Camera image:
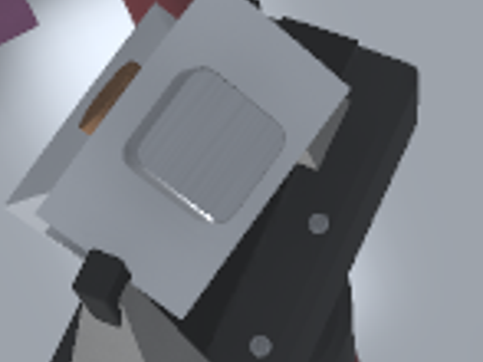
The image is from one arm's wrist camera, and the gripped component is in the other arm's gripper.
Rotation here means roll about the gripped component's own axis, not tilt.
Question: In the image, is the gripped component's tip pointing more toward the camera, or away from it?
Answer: Toward

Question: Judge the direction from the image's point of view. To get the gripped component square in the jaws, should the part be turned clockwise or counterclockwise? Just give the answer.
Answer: Counterclockwise
